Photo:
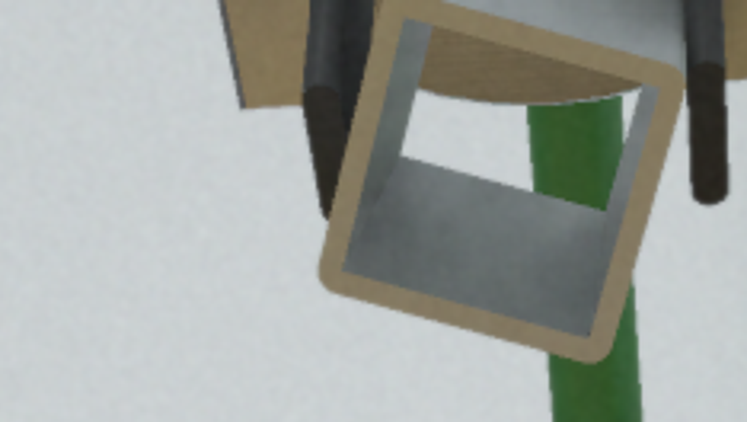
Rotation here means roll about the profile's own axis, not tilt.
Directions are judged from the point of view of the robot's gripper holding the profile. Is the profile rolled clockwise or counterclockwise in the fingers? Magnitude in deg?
19 degrees counterclockwise
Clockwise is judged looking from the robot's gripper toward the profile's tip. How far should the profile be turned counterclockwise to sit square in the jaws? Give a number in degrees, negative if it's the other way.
-19
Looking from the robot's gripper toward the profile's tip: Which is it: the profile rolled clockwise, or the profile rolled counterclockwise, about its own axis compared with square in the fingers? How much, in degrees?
19 degrees counterclockwise
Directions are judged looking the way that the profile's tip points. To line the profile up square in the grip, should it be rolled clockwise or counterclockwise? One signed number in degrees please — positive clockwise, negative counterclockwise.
19
